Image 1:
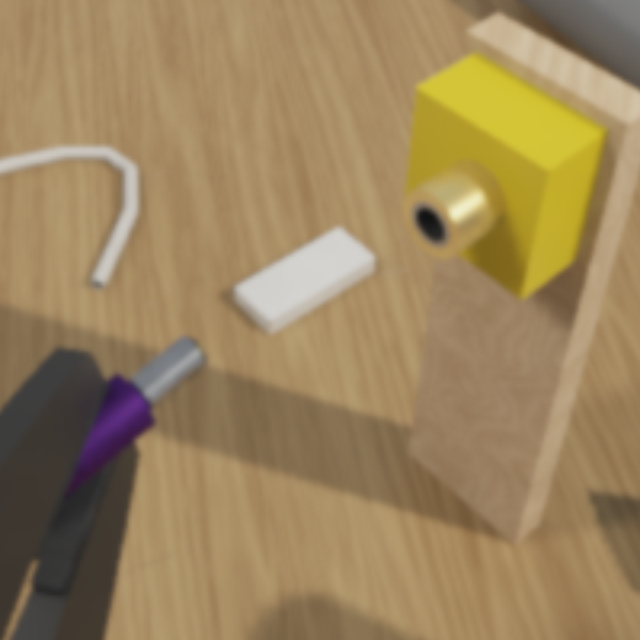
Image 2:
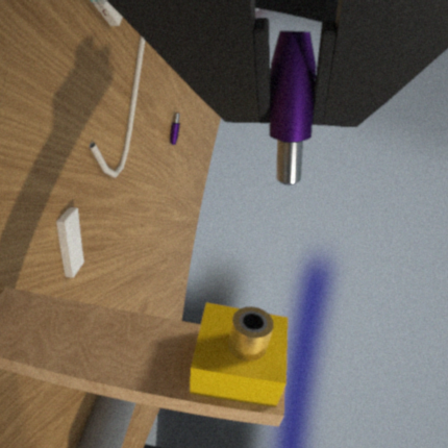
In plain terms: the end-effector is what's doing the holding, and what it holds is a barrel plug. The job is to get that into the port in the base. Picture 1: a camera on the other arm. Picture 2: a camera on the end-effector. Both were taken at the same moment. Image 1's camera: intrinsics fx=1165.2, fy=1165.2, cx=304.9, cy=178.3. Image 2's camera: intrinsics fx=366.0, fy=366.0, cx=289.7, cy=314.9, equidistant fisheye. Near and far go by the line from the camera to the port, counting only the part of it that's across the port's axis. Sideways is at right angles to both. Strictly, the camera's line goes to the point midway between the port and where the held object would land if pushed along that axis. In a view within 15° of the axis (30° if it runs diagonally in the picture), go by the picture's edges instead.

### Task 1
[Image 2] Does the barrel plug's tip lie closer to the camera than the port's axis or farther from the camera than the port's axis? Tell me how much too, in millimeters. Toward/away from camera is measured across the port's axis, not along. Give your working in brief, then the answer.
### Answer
Image 2: tip at (288, 181), port at (253, 321)
Image 1: tip at (198, 347), port at (430, 224)
Let g be the gap along the axis, d the offset away from image 2's camera, and s the offset to the right in image 2
s ≈ -0.3 mm
In image 2 it looks 31.9 mm out along the axis: 0.68 g + 0.73 d = 31.9
In image 1 it looks -3.7 mm across the axis (down is positive): -0.89 d - 0.46 s = -3.7
Solving: g = 42.3 mm, d = 4.3 mm
So: 4.3 mm farther
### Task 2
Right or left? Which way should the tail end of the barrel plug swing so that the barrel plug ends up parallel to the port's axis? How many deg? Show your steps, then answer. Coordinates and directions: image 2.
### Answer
Tip at (288, 181)
30 mm back along its center line: (294, 46)
If it were straight, that would be at (325, 51)
The difference has a component of 31.8 px left
At about 5.26 px/mm, that's 31.8 / 5.26 = 6.0 mm
Its tail end leans asin(6.0 / 30) = 12° that way, so its tip points right
So: 12° right
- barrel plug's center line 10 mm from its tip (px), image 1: (141, 393)
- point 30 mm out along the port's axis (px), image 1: (286, 321)
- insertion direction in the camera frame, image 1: [0.74, -0.44, 0.52]
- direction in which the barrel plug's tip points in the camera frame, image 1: [0.74, -0.57, 0.36]
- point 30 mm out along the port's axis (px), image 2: (275, 235)
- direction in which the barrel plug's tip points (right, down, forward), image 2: [-0.04, 0.70, 0.71]
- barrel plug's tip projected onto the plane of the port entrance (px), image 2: (254, 310)
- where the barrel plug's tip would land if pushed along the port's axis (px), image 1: (410, 209)
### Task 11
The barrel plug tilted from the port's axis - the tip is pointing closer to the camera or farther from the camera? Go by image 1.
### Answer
closer
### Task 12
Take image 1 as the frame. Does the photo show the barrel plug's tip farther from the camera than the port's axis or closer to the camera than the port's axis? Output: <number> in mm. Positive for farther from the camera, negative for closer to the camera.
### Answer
+2.3
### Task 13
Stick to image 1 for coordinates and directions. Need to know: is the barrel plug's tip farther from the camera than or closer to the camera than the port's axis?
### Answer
farther
